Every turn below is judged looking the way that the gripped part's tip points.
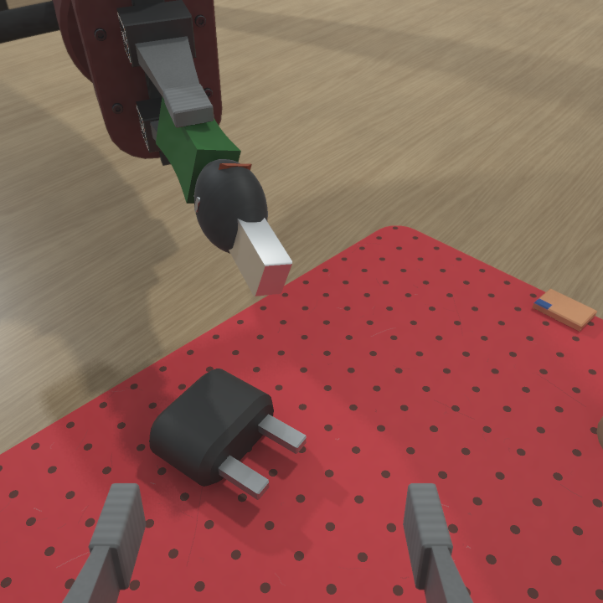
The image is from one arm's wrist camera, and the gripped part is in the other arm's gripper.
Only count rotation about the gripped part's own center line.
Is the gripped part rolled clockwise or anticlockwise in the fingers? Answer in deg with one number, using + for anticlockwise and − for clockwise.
17
